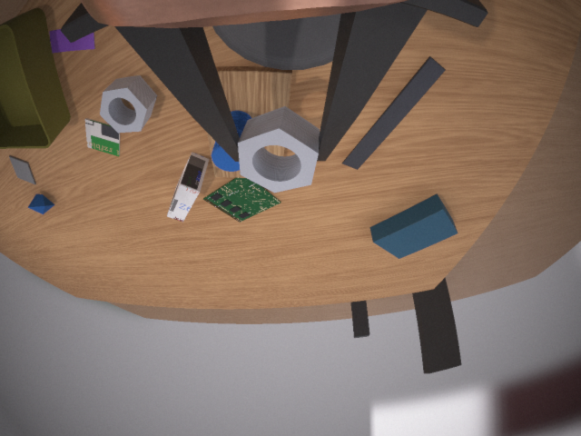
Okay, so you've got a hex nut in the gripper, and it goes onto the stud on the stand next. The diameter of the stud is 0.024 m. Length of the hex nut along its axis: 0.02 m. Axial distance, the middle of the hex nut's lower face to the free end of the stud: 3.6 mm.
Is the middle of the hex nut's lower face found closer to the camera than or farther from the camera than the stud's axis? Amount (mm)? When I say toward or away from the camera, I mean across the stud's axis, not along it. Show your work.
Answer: Leading end at (282, 139), stud at (229, 159)
Gap along the axis ≈ 3.6 mm
Pushed straight on, it lands at (282, 136)
Its miss has a component of 30.2 px closer to the camera
Scale that way ≈ 1.28 px/mm
Offset = 30.2 / 1.28 = 23.6 mm
Answer: closer, 23.6 mm

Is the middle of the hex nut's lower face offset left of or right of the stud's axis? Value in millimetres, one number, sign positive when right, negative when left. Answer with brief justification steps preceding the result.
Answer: Leading end at (282, 139), stud at (229, 159)
Gap along the axis ≈ 3.6 mm
Pushed straight on, it lands at (282, 136)
Its miss has a component of 49.2 px right
Scale that way ≈ 1.68 px/mm
Offset = 49.2 / 1.68 = 29.3 mm
Answer: 29.3
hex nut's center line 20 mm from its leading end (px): (276, 164)
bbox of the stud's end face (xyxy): [212, 146, 246, 171]
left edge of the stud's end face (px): (212, 157)
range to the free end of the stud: 15.9 cm
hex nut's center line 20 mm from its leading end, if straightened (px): (281, 164)
